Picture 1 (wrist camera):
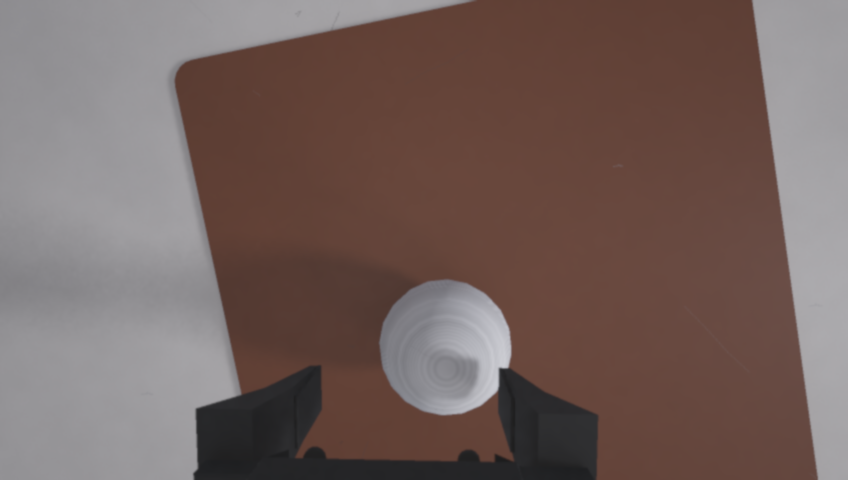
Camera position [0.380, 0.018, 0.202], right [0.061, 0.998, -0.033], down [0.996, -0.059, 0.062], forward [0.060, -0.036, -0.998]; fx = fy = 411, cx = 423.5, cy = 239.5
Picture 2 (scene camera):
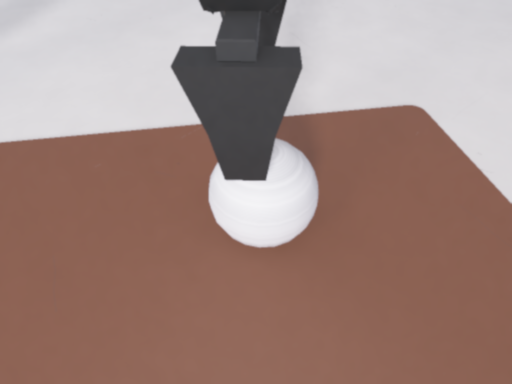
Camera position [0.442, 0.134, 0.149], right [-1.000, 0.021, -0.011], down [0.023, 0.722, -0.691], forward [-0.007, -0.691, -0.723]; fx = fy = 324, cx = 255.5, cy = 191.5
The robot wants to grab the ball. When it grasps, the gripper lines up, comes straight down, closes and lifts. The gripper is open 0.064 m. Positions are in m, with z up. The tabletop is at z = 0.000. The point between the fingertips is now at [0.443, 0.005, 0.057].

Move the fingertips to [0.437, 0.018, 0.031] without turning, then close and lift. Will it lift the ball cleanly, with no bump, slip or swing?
Yes.

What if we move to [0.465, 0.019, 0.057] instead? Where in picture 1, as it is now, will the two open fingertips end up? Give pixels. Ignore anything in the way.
[366, 445] and [542, 448]

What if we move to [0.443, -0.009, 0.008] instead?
[321, 346] and [453, 347]

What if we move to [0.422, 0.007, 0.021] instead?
[345, 308] and [488, 309]

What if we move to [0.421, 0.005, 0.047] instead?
[325, 321] and [491, 322]
